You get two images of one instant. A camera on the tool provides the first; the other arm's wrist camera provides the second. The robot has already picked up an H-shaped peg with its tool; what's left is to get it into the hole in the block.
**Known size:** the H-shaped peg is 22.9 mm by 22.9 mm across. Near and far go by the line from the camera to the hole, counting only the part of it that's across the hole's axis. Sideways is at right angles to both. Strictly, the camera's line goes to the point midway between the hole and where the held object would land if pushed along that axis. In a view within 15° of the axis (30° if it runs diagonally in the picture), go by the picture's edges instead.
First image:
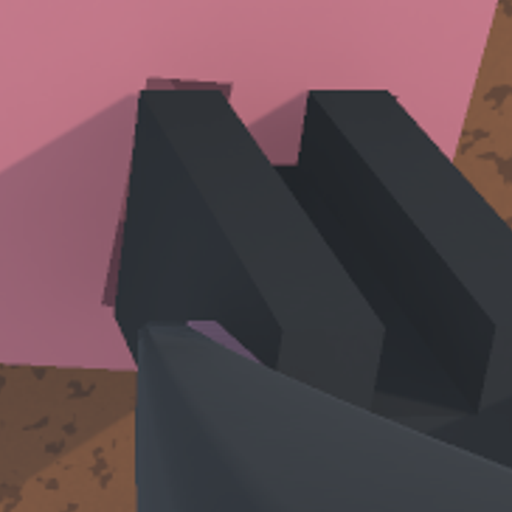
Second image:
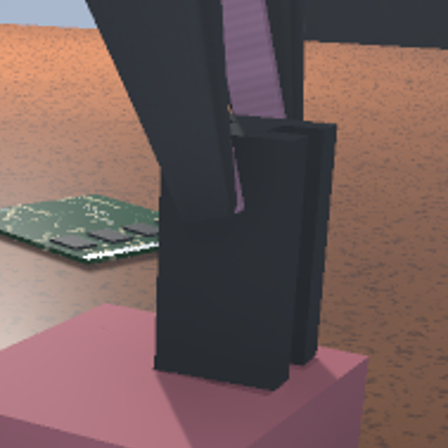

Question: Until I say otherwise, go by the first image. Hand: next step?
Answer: Twist the H-shaped peg 4° clockwise, as seen from its tail end. Then push it straight in.
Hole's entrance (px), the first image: (246, 202)
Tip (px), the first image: (248, 204)
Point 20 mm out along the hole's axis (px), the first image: (313, 313)
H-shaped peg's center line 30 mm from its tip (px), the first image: (359, 379)
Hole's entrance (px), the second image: (237, 364)
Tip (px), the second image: (237, 362)
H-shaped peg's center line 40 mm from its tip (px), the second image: (251, 135)
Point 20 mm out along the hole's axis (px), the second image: (244, 256)
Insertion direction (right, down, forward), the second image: [-0.03, 0.89, 0.46]
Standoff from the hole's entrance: 0.4 mm
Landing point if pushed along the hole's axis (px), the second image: (237, 364)
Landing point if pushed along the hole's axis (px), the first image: (246, 202)
